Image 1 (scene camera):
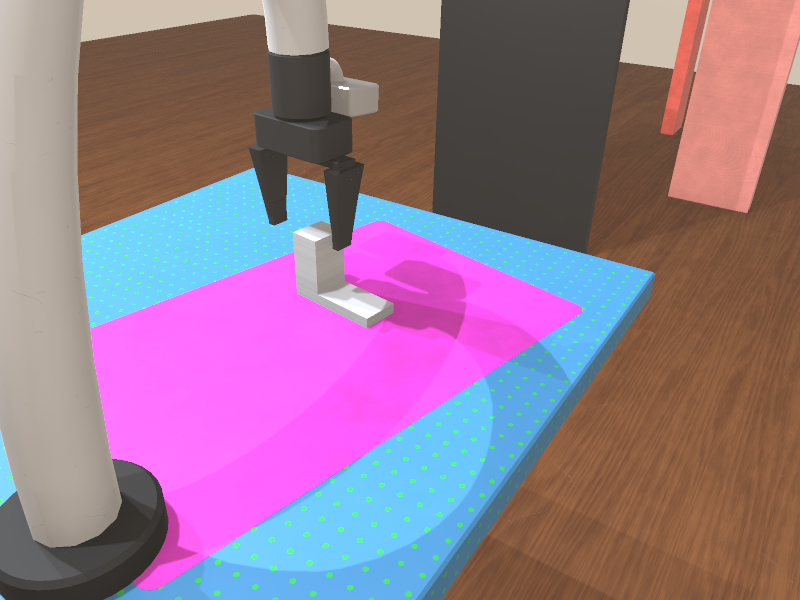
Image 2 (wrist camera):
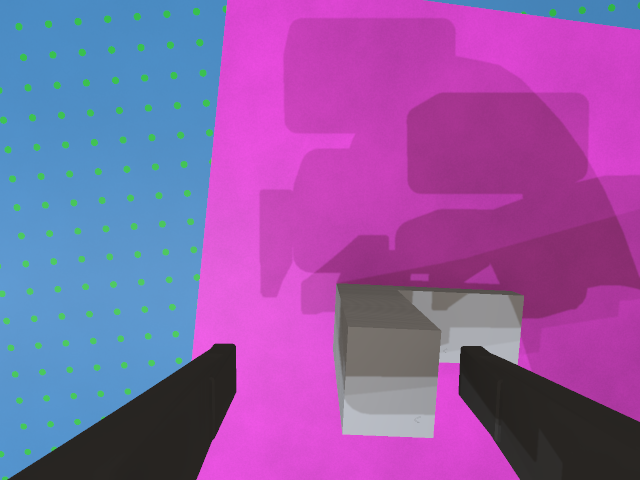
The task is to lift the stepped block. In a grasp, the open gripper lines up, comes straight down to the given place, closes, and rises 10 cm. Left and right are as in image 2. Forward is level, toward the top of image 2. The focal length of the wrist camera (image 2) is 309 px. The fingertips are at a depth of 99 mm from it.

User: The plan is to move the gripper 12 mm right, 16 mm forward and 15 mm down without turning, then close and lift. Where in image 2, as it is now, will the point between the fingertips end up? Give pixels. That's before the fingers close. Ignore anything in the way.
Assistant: (377, 305)

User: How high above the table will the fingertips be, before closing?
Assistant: 38 mm

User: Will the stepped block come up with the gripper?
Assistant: Yes.

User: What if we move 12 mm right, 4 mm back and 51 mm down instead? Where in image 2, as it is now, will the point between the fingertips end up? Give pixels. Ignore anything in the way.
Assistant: (363, 325)

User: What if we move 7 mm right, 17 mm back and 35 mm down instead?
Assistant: (356, 368)

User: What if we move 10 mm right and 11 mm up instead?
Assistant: (388, 389)

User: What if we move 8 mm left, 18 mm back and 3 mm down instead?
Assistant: (323, 419)
